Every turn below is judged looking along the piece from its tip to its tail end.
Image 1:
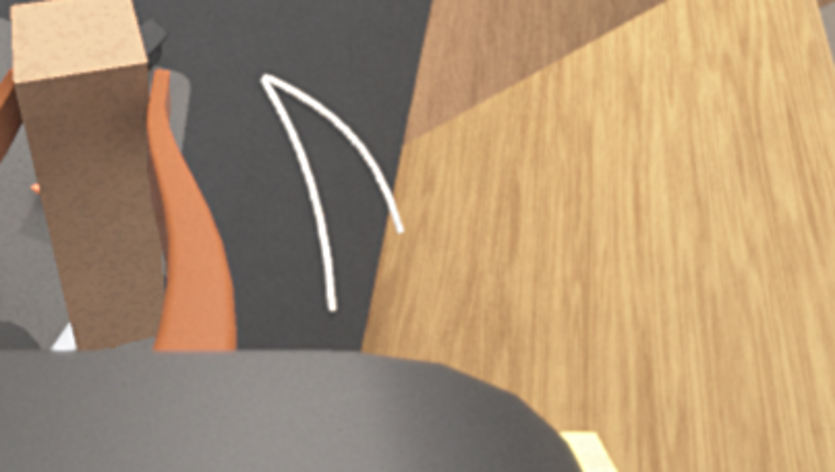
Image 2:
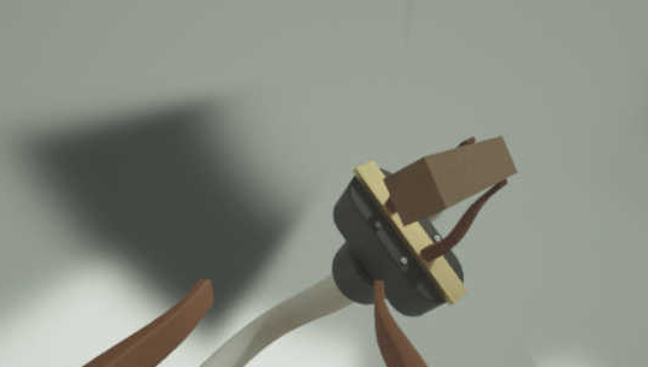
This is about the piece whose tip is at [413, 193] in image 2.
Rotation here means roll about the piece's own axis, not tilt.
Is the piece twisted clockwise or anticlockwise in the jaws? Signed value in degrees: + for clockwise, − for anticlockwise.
14

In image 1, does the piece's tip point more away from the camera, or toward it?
away

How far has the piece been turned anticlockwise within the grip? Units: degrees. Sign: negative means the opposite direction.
-14
